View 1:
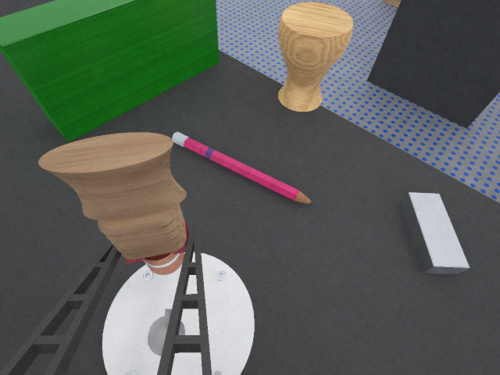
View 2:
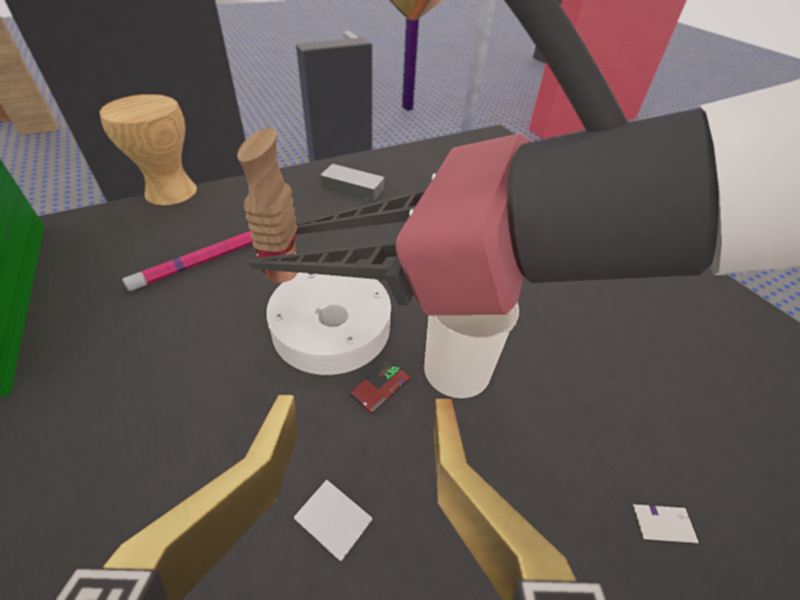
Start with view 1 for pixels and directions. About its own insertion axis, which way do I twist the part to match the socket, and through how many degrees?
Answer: Clockwise, through 12 degrees.

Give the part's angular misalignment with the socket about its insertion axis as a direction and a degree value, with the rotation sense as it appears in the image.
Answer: anticlockwise 12 deg

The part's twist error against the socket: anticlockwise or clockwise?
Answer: The twist error is anticlockwise.

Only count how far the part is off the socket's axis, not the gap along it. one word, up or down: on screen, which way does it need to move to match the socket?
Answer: down

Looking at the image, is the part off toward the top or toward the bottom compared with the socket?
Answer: It's off toward the top of the image.

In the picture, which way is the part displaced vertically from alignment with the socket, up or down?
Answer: Up
